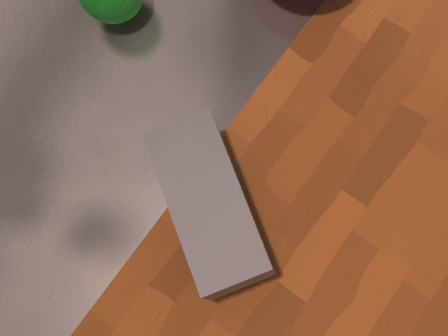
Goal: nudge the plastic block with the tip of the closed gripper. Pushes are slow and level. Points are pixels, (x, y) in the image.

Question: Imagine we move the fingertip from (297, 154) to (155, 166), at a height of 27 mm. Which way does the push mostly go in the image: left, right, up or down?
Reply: left

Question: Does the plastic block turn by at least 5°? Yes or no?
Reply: Yes
